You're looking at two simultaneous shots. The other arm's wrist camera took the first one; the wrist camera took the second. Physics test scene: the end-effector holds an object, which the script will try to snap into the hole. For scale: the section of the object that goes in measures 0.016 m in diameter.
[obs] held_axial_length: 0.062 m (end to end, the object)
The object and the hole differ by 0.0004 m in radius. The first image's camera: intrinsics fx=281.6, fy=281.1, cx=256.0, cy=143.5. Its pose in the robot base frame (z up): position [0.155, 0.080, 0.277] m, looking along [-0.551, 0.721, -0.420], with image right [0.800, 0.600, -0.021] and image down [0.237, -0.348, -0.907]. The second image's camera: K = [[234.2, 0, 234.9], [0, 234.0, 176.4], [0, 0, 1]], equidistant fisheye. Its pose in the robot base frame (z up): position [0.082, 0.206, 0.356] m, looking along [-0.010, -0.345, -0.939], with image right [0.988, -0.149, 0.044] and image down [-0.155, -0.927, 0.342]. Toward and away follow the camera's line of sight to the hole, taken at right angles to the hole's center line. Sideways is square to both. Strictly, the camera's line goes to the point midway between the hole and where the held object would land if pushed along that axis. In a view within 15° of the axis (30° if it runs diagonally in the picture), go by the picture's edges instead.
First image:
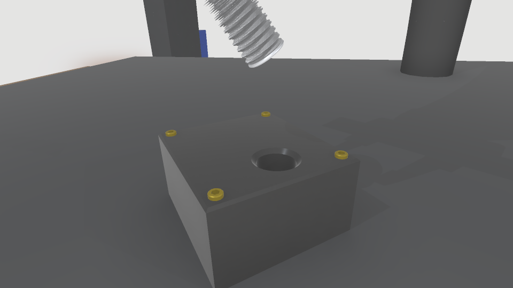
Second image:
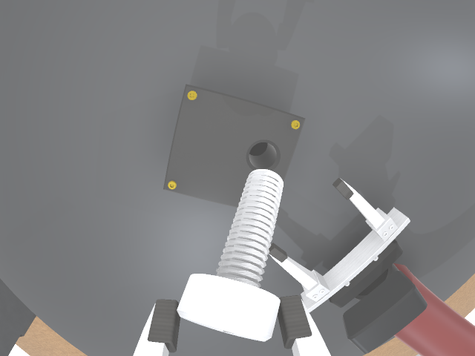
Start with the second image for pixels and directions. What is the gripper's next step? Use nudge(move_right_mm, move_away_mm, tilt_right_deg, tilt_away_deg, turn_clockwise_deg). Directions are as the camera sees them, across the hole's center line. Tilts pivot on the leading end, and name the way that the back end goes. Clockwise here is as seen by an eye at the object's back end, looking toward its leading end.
nudge(4.7, 3.0, 30, -18, 0)
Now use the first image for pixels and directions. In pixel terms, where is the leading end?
(266, 54)
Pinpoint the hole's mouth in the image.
(276, 158)
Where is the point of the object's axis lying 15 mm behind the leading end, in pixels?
(242, 18)
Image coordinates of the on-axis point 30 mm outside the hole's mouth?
(276, 86)
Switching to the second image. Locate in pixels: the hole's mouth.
(263, 156)
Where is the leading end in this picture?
(265, 180)
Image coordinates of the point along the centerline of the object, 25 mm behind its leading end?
(251, 231)
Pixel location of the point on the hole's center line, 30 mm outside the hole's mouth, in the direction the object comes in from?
(273, 173)
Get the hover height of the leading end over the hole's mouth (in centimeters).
4.08
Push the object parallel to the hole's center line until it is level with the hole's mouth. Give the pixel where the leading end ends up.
(254, 156)
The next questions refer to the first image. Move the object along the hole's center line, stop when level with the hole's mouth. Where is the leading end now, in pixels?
(267, 153)
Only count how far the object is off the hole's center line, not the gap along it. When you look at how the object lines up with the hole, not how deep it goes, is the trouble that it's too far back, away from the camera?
Yes
